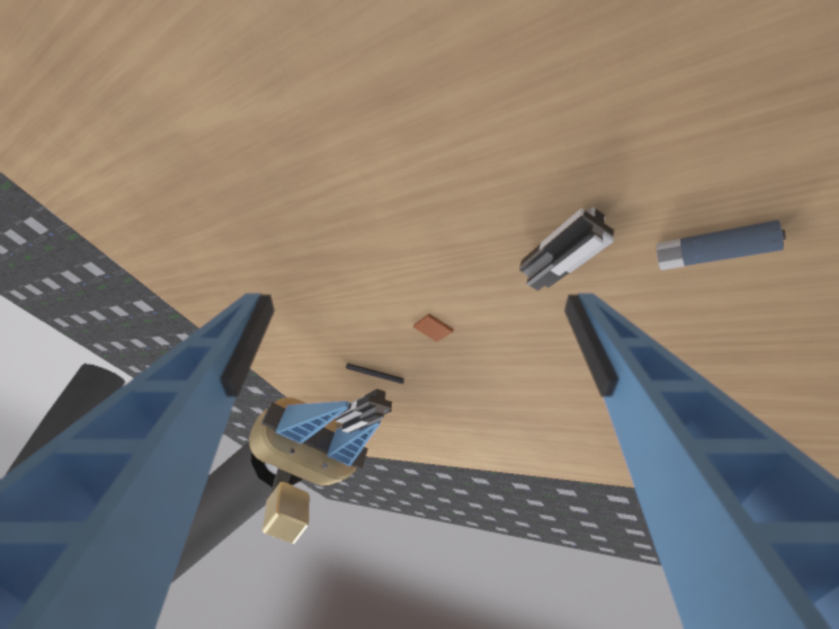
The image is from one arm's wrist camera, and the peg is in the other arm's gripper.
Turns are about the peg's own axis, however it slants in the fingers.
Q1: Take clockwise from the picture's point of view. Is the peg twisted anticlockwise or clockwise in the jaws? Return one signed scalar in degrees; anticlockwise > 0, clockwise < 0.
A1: 12
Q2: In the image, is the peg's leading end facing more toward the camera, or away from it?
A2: toward
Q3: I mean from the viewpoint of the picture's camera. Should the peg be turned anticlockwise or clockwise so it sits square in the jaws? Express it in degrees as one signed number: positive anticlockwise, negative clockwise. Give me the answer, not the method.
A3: -12
